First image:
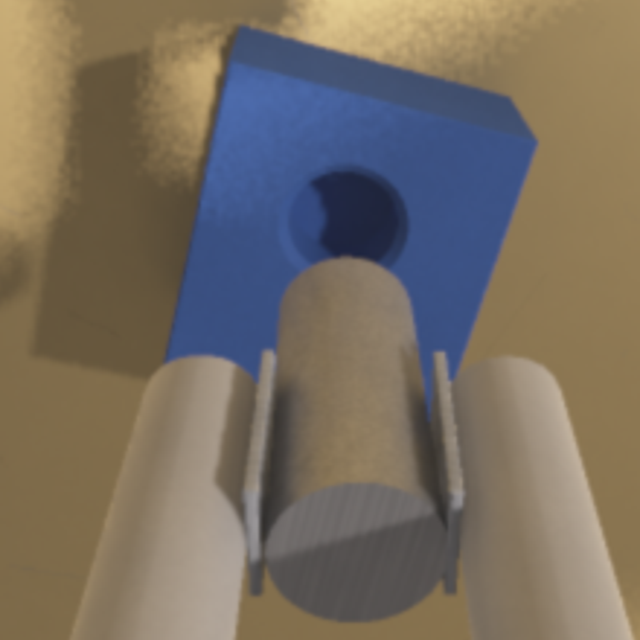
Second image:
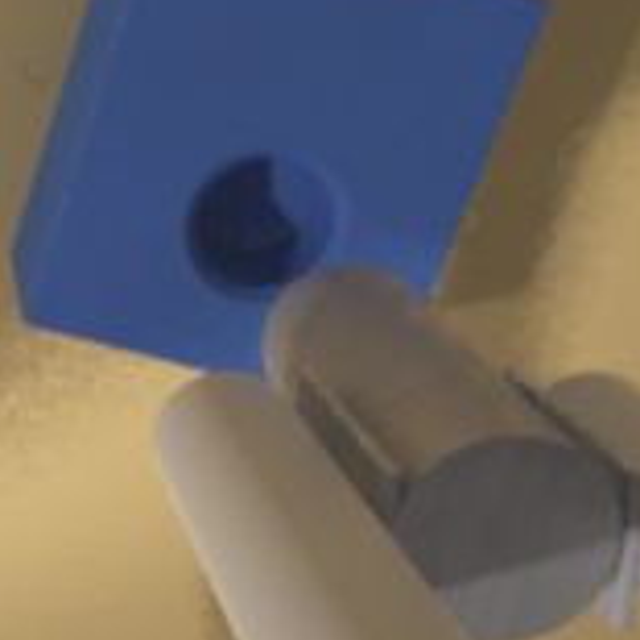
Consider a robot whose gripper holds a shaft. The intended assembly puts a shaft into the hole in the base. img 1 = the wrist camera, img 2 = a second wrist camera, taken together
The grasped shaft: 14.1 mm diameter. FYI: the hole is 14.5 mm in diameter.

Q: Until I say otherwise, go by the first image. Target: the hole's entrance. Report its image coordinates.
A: [343, 227]

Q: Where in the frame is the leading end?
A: [345, 317]

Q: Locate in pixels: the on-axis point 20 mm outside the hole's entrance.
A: [347, 291]

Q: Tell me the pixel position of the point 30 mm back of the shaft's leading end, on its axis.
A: [354, 497]

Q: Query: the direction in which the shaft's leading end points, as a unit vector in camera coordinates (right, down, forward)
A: [-0.05, -0.49, 0.87]

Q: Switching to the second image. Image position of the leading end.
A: [345, 343]

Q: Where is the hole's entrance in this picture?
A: [267, 226]

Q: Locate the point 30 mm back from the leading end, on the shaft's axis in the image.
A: [467, 493]

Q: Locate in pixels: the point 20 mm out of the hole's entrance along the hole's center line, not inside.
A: [315, 296]

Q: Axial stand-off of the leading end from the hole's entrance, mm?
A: 29 mm

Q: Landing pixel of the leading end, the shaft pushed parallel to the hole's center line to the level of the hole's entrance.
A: [271, 234]

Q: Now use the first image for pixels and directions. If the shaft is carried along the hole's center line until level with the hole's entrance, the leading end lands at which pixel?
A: [340, 221]

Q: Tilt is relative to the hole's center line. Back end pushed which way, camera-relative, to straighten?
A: Toward the camera.

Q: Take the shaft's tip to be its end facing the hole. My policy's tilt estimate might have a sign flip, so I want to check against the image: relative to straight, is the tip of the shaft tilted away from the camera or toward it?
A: The tip is tilted toward the camera.

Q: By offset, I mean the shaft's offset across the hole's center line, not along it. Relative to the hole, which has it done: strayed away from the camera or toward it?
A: toward

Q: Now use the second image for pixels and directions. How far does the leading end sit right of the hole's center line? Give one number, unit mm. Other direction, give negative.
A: 0
